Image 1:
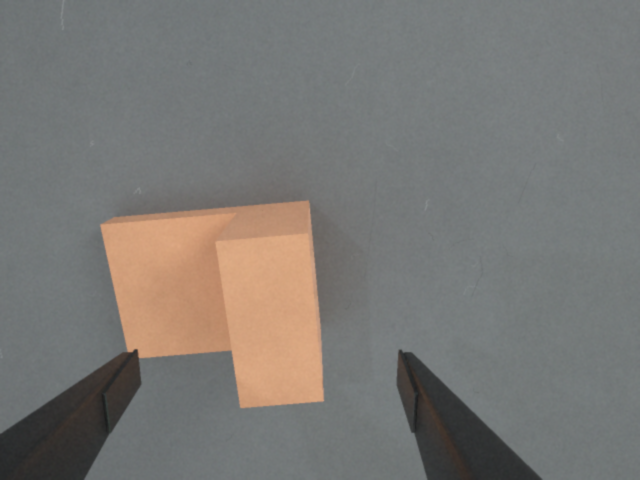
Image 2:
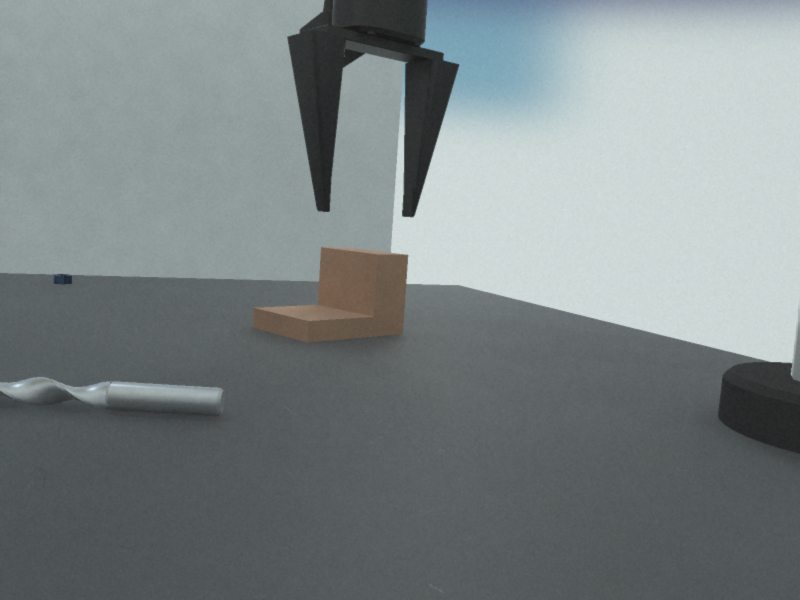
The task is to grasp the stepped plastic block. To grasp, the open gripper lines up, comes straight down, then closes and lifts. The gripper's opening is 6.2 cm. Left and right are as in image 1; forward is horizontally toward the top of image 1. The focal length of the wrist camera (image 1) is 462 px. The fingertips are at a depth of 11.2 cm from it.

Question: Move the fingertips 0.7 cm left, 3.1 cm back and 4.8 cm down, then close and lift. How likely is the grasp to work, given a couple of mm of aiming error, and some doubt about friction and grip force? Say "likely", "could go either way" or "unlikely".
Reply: could go either way

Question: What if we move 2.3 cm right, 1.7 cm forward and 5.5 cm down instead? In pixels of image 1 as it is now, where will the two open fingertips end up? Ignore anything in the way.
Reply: (258, 239) and (437, 240)

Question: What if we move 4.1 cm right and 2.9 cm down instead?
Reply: (310, 313) and (513, 314)

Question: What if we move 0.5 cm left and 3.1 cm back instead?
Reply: (131, 473) and (371, 472)

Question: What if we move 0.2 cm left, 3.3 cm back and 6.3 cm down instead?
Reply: (201, 356) and (359, 356)
